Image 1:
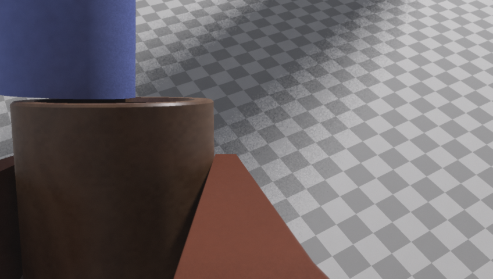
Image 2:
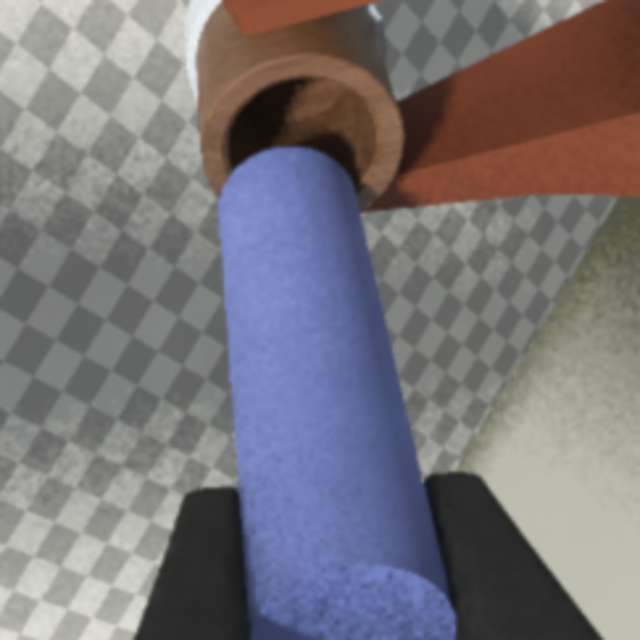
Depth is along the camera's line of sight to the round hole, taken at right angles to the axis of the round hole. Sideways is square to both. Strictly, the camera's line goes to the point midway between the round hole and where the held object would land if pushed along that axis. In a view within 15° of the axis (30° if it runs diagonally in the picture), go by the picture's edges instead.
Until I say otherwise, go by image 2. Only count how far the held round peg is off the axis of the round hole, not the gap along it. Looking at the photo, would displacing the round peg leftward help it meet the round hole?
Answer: No
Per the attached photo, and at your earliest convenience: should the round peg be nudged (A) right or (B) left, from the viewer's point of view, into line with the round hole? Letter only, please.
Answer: A
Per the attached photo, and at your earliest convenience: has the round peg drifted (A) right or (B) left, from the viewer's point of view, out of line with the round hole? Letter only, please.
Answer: B
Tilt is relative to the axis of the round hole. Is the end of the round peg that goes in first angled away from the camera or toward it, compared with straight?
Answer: away
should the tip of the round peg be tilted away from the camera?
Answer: no
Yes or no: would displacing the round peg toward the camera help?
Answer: Yes
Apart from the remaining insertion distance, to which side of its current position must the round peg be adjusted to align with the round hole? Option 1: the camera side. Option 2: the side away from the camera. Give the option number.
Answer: 1
